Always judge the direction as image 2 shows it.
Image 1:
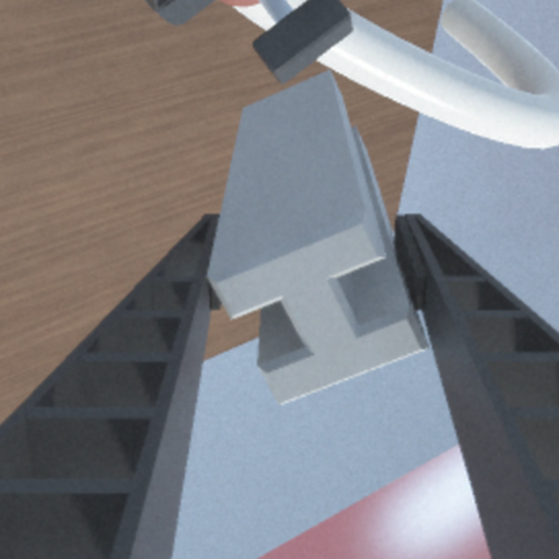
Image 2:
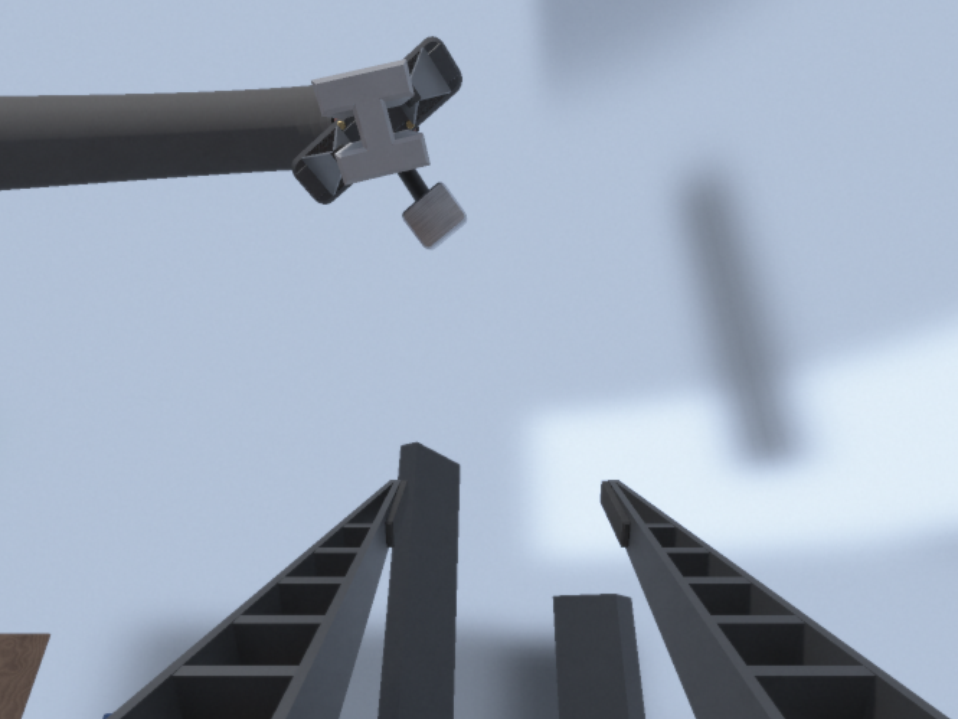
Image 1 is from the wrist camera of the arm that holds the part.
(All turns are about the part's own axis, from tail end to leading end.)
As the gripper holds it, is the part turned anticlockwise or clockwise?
Clockwise
